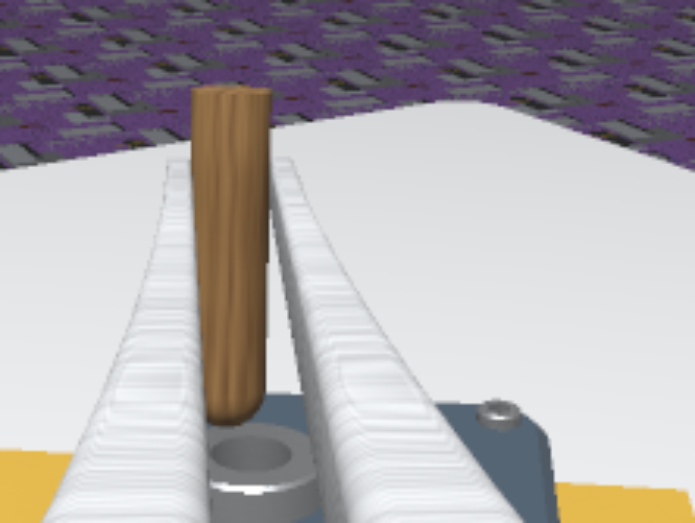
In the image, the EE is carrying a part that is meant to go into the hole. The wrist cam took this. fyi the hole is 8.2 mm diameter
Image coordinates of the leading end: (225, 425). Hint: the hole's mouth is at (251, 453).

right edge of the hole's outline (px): (292, 454)
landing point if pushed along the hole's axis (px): (225, 441)
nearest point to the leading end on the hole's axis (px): (251, 437)
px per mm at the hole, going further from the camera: 4.4
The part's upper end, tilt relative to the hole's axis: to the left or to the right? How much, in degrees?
0°
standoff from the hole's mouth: 1.7 mm
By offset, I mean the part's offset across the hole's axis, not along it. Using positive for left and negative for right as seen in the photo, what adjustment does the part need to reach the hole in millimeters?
-2.6 mm
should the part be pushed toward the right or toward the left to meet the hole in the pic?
toward the right
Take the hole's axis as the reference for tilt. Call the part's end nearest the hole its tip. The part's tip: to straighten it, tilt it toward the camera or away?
Away, by 8°.
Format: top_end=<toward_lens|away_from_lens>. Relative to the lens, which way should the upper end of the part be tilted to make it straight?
top_end=toward_lens
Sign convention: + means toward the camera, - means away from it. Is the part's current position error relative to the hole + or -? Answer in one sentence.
The error is -.
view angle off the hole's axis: 64°
